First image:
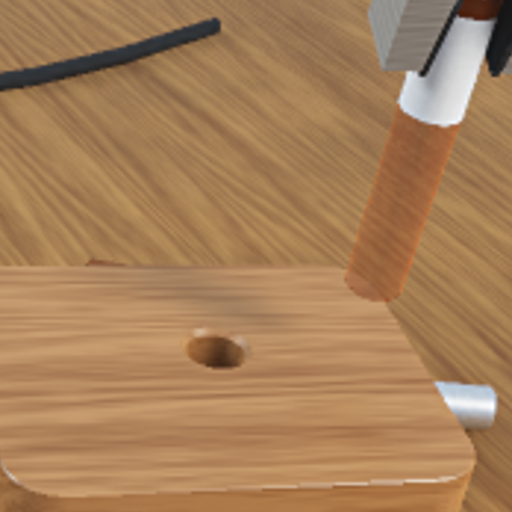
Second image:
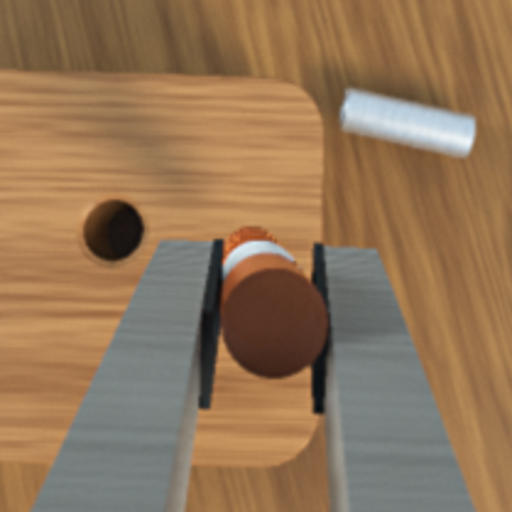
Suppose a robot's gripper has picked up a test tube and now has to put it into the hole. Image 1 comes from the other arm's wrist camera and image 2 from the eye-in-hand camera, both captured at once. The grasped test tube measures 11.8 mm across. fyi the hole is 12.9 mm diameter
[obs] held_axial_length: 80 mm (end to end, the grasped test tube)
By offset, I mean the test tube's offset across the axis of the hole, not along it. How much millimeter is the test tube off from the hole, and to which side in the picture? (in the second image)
29.1 mm to the right
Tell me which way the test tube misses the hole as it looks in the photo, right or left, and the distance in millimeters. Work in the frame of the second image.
Right, 29.1 millimeters
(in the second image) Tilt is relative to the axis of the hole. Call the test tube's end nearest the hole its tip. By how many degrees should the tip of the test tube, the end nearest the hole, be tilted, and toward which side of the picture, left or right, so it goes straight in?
2° to the right
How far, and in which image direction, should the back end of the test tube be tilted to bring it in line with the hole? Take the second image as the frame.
2° to the left
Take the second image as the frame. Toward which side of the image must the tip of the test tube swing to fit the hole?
Right
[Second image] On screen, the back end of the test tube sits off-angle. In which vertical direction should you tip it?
Up
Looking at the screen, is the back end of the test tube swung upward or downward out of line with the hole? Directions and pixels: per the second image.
downward
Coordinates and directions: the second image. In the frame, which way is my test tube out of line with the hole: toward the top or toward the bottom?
bottom
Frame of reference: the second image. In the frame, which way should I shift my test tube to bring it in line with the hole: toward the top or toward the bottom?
top
